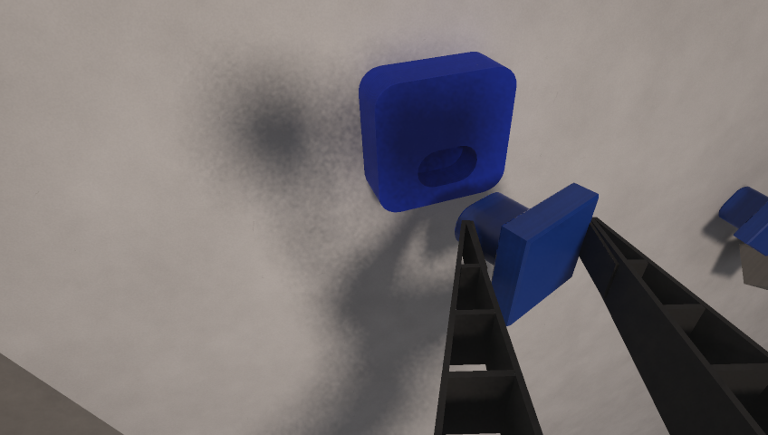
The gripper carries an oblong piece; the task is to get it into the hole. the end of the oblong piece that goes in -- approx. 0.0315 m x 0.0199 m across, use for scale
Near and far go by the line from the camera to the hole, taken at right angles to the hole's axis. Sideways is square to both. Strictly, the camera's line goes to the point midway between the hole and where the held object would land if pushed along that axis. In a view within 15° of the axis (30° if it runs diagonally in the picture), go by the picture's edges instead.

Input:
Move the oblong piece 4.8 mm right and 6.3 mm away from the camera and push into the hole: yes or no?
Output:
No. That move goes the wrong way. Swing the oblong piece's back end 15° left and 13° toward the camera, pivoting on its leading end. Move the oblong piece 4.8 mm right and 6.3 mm toward the camera. Then slide it straight in.

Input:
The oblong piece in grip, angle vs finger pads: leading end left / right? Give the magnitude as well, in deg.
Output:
left, 38°

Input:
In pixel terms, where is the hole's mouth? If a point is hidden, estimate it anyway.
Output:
(447, 166)

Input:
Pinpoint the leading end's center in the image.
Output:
(477, 215)

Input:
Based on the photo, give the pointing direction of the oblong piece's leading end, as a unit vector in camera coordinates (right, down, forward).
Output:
[-0.62, -0.46, 0.63]

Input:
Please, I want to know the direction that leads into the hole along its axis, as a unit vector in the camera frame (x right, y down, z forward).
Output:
[-0.33, -0.56, 0.76]

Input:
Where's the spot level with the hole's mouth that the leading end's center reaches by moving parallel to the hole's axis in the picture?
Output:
(446, 180)

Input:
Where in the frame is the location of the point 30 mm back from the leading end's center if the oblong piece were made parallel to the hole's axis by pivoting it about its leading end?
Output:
(515, 258)
